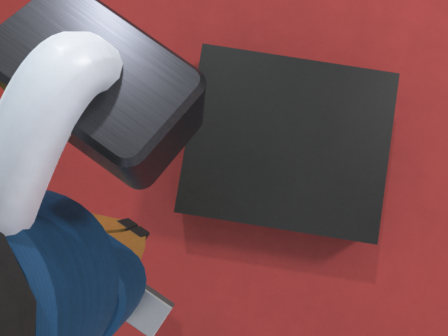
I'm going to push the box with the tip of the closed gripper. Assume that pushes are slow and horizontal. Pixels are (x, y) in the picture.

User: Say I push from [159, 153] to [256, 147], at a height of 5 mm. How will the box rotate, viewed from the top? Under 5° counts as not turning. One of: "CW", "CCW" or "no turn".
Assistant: no turn

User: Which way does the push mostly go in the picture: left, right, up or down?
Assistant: right
